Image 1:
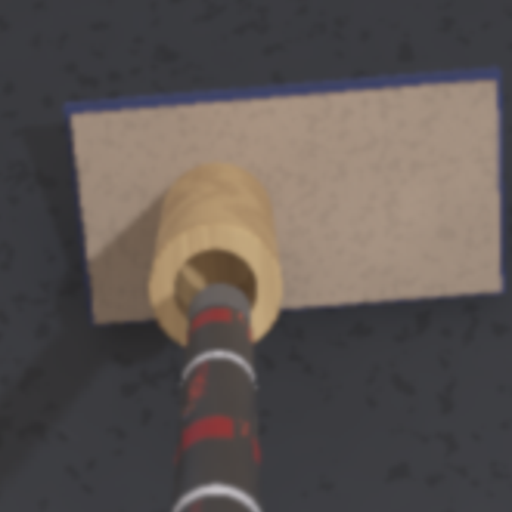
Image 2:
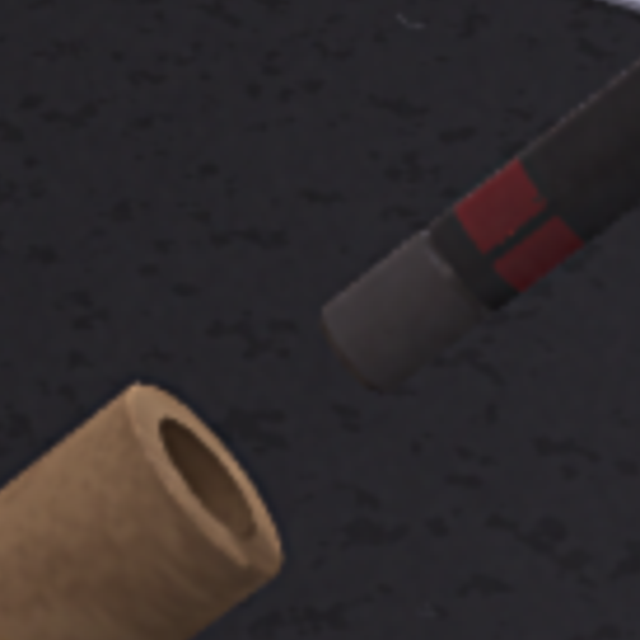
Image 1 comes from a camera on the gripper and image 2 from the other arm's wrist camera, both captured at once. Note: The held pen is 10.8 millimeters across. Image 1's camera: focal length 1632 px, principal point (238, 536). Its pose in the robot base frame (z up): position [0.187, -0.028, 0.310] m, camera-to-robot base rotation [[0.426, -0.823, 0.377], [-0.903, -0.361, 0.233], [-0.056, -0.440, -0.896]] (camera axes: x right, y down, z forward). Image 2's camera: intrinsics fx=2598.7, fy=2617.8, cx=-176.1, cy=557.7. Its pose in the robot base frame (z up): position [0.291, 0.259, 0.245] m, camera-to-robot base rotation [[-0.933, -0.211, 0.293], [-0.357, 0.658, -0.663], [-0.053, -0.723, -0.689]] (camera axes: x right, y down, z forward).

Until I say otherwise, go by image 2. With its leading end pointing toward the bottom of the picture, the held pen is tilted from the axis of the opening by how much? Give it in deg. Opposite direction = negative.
0
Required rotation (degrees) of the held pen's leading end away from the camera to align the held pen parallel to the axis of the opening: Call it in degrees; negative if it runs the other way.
0
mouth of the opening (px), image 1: (215, 290)
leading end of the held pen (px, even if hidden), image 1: (219, 312)
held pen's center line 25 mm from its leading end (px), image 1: (219, 353)
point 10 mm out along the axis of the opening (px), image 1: (215, 304)
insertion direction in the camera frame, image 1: [-0.01, -0.39, 0.92]
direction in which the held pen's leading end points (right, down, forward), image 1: [-0.01, -0.38, 0.92]
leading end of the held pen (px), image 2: (348, 355)
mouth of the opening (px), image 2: (208, 477)
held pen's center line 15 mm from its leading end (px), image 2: (469, 262)
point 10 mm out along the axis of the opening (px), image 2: (283, 419)
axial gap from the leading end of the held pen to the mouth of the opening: 19 mm
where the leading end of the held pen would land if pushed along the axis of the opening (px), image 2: (201, 468)
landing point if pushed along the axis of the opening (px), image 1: (220, 286)
